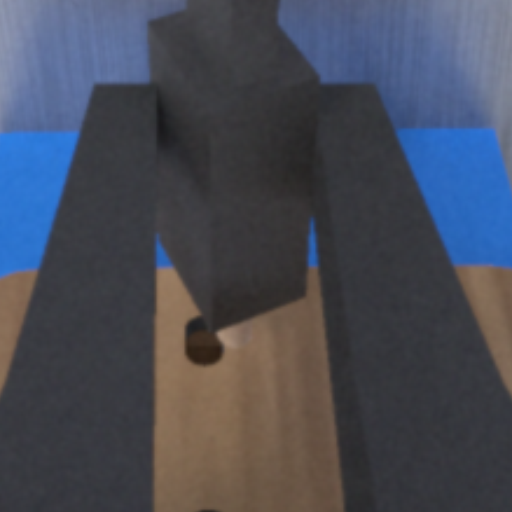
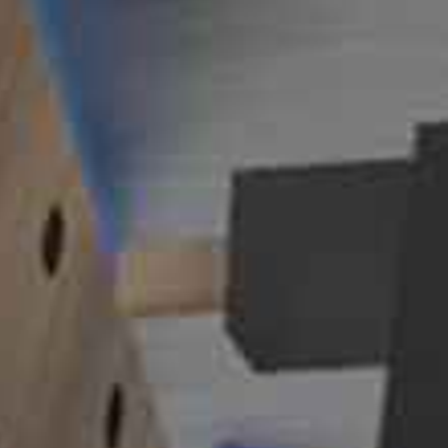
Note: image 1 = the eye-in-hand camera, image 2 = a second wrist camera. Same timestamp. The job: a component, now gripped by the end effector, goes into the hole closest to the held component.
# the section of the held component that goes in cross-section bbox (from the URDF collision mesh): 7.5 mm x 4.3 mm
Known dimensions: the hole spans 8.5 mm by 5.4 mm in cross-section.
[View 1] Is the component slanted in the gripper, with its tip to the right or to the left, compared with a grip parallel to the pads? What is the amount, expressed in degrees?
Right, 1°
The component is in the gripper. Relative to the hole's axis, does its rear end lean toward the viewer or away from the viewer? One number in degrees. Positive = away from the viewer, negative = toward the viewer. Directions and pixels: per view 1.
-1
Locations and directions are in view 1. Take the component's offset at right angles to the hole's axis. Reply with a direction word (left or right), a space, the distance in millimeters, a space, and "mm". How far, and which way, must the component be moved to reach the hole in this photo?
left 3.4 mm
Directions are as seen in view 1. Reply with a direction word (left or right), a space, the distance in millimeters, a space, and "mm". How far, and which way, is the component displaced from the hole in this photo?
right 3.4 mm
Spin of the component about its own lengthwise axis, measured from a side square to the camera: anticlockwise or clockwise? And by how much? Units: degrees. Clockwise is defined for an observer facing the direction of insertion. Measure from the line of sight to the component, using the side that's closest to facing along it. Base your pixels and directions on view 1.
Anticlockwise, 26°
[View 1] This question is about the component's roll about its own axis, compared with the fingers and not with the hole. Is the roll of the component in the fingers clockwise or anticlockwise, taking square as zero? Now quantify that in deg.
Anticlockwise, 24°
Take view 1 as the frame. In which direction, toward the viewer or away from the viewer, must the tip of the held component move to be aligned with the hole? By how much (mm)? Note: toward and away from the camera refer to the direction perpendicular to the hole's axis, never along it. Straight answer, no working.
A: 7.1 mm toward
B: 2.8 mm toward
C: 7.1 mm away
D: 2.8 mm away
D
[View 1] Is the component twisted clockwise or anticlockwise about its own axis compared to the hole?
Anticlockwise
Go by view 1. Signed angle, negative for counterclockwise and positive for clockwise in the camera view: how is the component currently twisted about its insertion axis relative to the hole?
-24°
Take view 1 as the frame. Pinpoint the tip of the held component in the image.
[229, 326]
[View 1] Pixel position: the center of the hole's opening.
[204, 340]
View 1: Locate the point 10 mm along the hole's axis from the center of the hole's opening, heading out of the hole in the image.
[204, 292]
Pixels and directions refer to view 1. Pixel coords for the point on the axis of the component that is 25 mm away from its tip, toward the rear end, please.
[230, 196]
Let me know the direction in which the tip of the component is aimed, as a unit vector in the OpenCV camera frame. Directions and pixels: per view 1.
[0.03, 0.77, 0.64]
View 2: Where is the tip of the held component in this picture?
[123, 281]
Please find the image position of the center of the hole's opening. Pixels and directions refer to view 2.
[53, 240]
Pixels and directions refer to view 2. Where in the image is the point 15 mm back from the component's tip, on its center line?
[275, 271]
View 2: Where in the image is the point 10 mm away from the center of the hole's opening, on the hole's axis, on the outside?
[153, 233]
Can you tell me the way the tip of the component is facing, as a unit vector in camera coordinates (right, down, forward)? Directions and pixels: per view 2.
[-0.99, 0.08, 0.11]
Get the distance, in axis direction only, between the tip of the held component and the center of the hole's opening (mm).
6.8 mm
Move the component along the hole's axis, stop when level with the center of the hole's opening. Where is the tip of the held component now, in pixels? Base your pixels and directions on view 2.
[55, 286]
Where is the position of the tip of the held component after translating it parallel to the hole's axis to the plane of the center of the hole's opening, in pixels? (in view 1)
[229, 358]
